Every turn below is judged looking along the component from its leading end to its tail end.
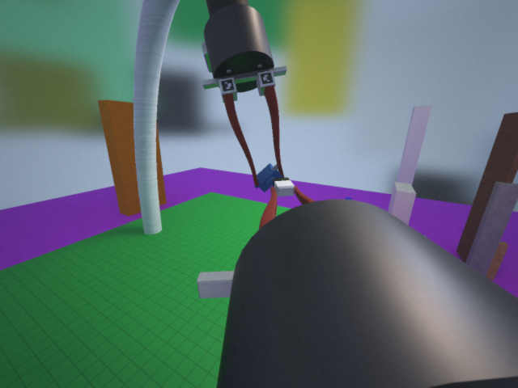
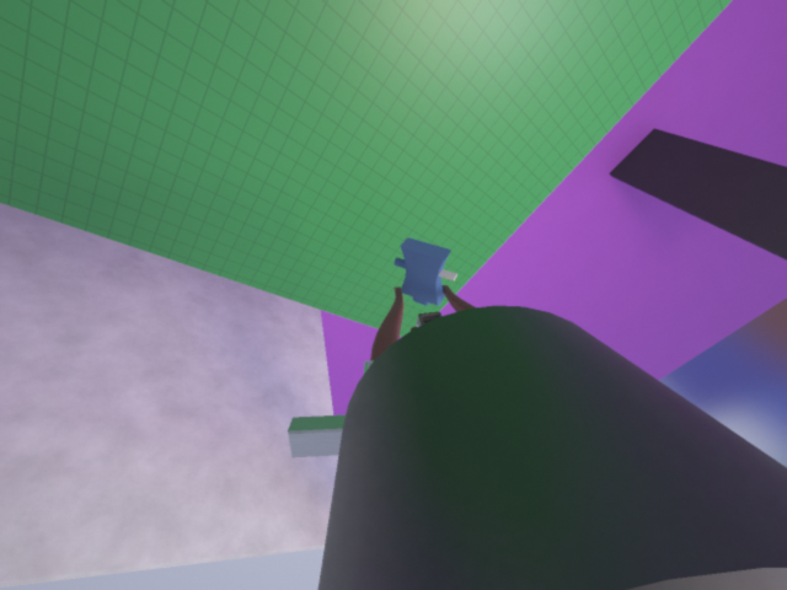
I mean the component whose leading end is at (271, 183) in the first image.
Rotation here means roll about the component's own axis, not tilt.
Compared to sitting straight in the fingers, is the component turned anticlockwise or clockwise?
Anticlockwise
